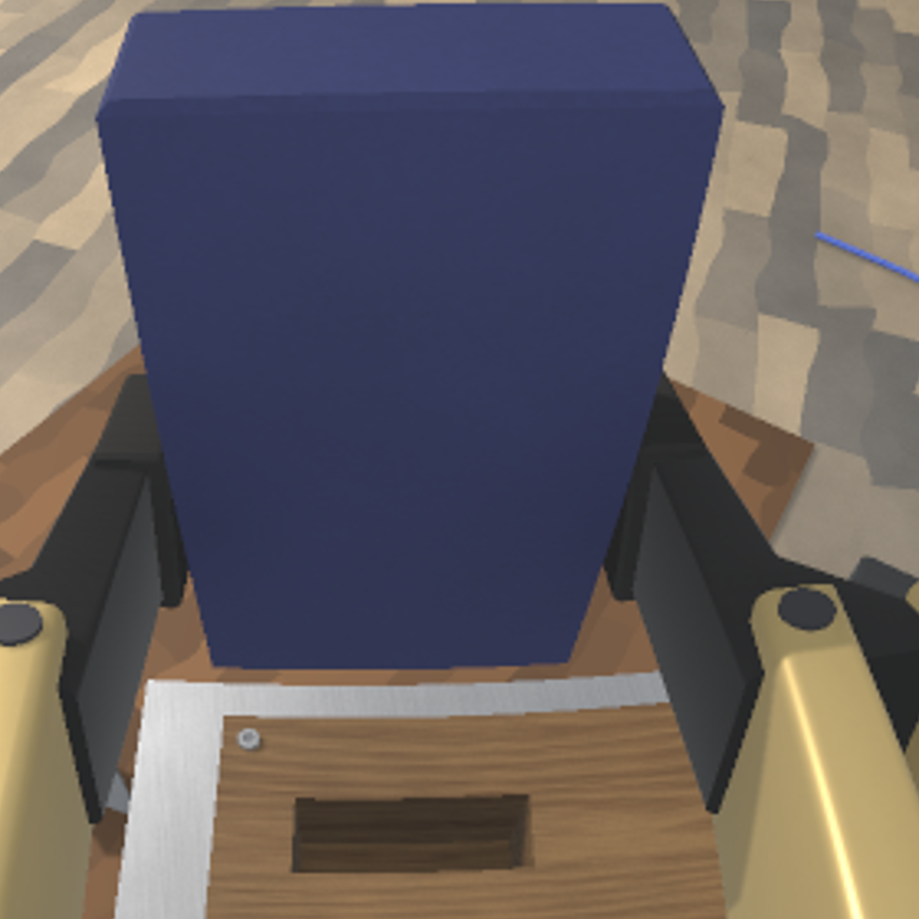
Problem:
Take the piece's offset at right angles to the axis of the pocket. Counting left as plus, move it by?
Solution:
-7.3 mm
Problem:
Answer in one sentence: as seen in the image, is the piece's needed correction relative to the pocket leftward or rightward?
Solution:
Its needed correction is rightward.
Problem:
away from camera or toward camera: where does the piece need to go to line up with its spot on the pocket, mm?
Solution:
toward camera, 3.7 mm
